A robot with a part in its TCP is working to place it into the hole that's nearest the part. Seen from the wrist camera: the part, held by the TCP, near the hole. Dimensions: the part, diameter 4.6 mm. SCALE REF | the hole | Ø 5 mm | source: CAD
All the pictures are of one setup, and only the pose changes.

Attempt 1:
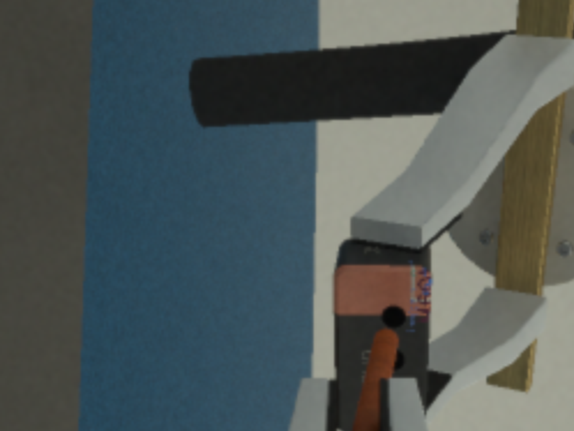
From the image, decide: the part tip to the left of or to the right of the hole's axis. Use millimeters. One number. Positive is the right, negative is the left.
-1
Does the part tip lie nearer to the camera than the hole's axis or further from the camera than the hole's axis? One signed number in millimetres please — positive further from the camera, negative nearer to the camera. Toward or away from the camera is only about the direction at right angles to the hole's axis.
0
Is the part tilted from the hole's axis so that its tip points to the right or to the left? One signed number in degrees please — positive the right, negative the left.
4
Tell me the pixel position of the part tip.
(386, 339)
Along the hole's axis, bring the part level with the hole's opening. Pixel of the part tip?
(387, 316)

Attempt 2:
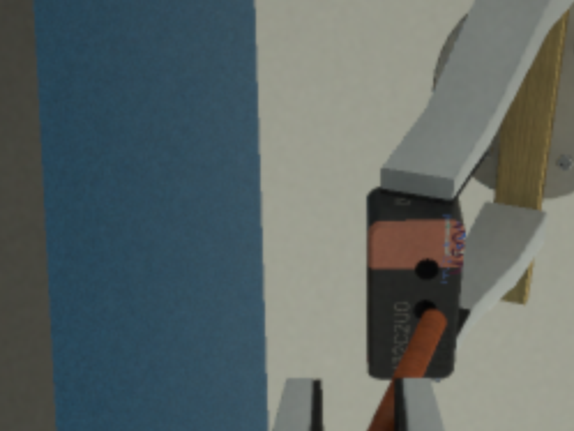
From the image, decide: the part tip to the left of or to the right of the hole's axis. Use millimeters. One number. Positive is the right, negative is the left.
0
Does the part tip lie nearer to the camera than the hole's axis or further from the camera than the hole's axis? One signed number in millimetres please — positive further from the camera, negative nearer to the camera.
-1
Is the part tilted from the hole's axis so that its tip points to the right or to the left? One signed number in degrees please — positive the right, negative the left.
18
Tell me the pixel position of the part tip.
(434, 319)
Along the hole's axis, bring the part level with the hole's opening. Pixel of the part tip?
(427, 264)

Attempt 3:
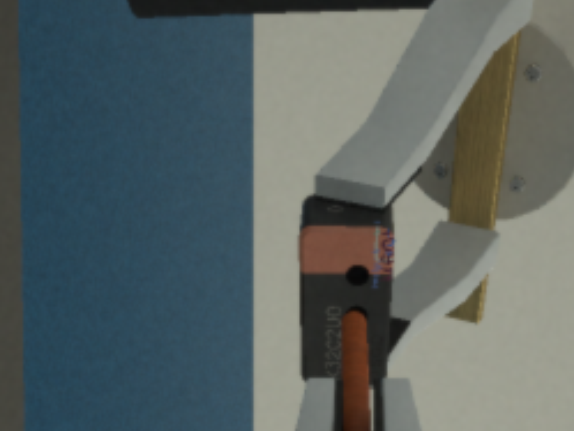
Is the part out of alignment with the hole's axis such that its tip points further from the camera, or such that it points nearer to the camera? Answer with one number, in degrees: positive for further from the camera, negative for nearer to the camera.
0
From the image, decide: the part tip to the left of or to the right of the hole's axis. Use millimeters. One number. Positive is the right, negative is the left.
-1
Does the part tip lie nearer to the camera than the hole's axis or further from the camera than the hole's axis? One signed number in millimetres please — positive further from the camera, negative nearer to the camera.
-1
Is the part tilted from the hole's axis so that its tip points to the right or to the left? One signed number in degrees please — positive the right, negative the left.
-1
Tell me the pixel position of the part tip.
(353, 321)
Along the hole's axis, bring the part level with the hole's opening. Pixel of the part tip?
(354, 269)
